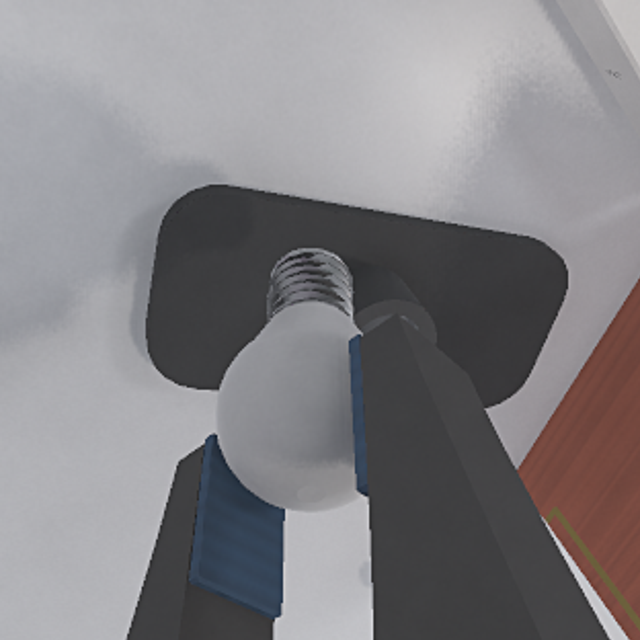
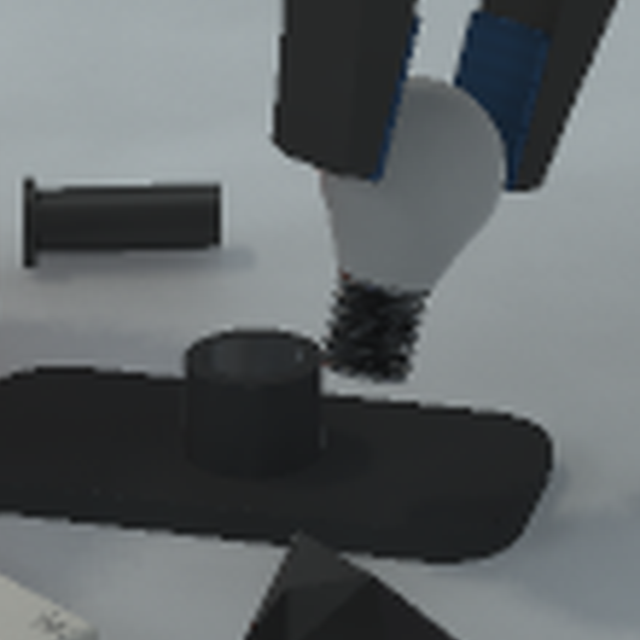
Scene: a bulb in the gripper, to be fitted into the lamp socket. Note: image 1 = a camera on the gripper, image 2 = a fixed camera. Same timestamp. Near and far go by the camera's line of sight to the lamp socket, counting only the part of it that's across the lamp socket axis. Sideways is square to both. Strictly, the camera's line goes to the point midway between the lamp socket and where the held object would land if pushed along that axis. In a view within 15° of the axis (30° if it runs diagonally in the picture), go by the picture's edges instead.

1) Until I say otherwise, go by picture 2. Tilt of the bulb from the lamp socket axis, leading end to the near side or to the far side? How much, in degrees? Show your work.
If it were straight, the bulb would be seen about 66° from end-on
It's seen about 79° from end-on
Its rear end leans 79 - 66 = 13° to the far side, so its leading end points to the near side
So: near side, 13°
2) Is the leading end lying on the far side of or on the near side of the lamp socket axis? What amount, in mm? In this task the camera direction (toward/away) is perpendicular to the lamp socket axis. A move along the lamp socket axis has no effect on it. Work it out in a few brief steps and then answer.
Picture 2: leading end at (362, 371), lamp socket at (254, 356)
Picture 1: leading end at (310, 279), lamp socket at (386, 348)
Let g be the gap along the axis, d the offset away from picture 2's camera, and s the offset to the right in picture 2
s ≈ 13.5 mm
In picture 2 it looks -2.1 mm out along the axis: 0.91 g + 0.41 d - 0.01 s = -2.1
In picture 1 it looks -3.9 mm across the axis (right is positive): -0.47 d - 0.88 s = -3.9
Solving: g = 5.5 mm, d = -17.0 mm
So: near side, 17.0 mm
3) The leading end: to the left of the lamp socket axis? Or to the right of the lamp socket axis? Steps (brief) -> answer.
Leading end at (362, 371), lamp socket at (254, 356)
Gap along the axis ≈ 5.4 mm
Pushed straight in, it lands at (362, 411)
Its miss has a component of 107.7 px right
Scale that way ≈ 8.0 px/mm
Offset = 107.7 / 8.0 = 13.5 mm
So: right
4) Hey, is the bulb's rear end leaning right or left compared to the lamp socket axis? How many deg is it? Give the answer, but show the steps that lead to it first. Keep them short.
Leading end at (362, 371)
30 mm back along its center line: (419, 137)
If it were straight, that would be at (362, 144)
The difference has a component of 58.9 px right
At about 8.26 px/mm, that's 58.9 / 8.26 = 7.1 mm
Its rear end leans asin(7.1 / 30) = 14° that way, so its leading end points left
So: right, 14°
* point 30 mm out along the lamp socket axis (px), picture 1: (456, 460)
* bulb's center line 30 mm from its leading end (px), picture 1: (311, 442)
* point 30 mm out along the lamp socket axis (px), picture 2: (251, 136)
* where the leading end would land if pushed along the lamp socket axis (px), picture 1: (302, 264)
